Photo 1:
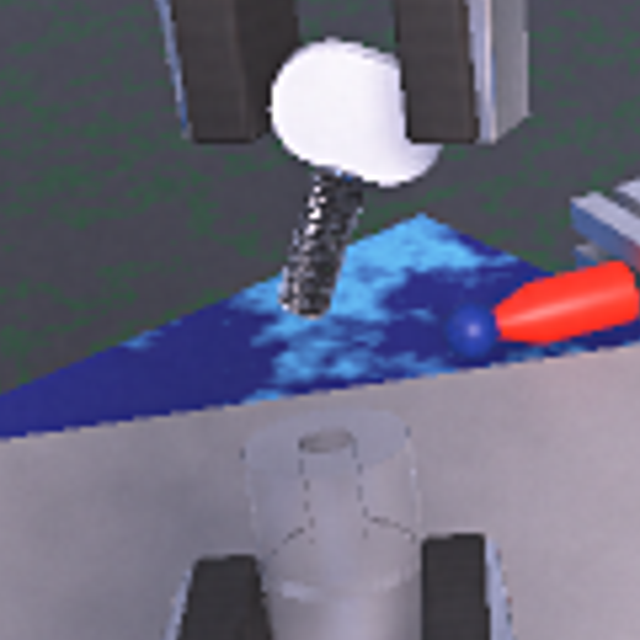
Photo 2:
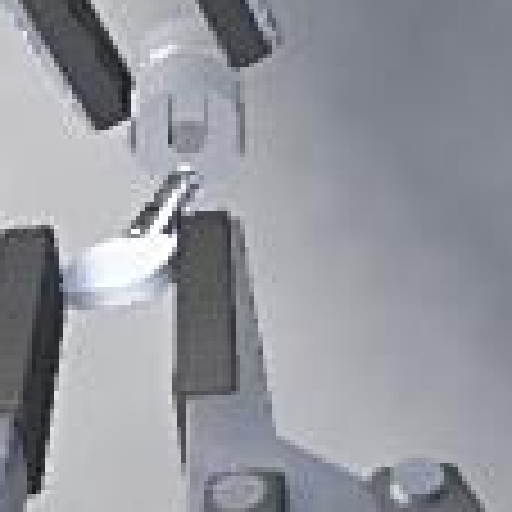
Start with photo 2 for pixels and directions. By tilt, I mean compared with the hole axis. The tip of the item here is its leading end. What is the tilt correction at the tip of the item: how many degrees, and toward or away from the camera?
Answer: 4° away from the camera
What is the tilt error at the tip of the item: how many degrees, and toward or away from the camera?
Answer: 4° toward the camera
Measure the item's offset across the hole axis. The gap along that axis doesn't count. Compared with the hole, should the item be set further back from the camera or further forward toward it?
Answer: Further back
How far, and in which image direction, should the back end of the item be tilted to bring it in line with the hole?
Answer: 23° to the right
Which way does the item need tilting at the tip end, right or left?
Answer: Left
